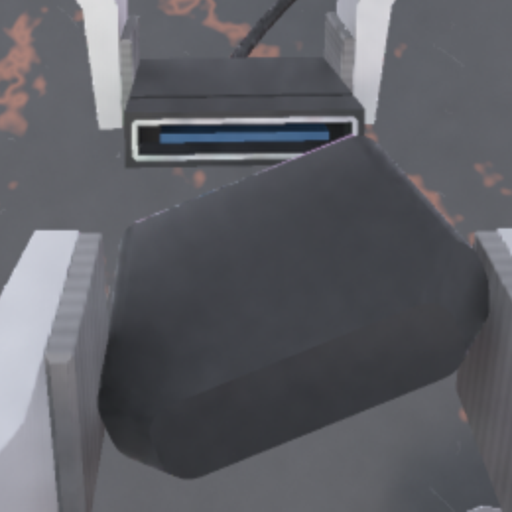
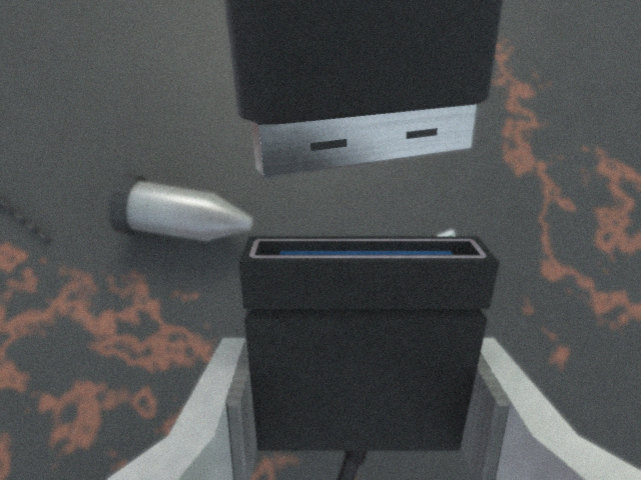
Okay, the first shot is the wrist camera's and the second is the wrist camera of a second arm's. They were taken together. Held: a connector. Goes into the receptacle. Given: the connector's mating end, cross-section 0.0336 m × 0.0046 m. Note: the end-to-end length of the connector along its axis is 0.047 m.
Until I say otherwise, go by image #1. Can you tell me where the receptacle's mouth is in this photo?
(245, 138)
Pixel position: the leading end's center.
(249, 191)
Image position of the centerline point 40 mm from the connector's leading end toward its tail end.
(294, 344)
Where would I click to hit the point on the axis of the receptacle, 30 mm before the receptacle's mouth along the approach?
(261, 215)
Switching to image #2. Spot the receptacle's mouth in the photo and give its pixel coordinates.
(366, 248)
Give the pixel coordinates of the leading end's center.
(369, 158)
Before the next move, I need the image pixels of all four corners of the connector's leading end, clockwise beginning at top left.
(256, 169), (452, 143), (470, 149), (264, 178)
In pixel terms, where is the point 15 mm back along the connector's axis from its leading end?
(371, 49)
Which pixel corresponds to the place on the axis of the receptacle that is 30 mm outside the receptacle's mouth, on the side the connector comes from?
(377, 33)
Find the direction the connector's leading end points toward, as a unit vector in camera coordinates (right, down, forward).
[0.03, 0.90, 0.44]
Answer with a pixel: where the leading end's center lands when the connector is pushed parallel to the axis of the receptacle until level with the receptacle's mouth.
(365, 238)
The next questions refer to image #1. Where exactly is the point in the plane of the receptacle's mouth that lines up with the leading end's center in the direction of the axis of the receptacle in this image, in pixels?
(243, 160)
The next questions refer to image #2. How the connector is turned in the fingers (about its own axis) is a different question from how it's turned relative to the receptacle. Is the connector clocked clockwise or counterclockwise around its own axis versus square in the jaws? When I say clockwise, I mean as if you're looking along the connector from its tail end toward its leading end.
counterclockwise
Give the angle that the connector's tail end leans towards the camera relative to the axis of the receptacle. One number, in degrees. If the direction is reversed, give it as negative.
2
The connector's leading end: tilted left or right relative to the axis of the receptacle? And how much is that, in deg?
right, 2°
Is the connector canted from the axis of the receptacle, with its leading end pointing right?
yes
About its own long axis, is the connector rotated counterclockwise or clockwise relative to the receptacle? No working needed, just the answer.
counterclockwise
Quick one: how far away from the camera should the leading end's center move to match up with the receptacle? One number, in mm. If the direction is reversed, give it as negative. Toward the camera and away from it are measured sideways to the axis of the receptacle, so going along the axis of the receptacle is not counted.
-3.6
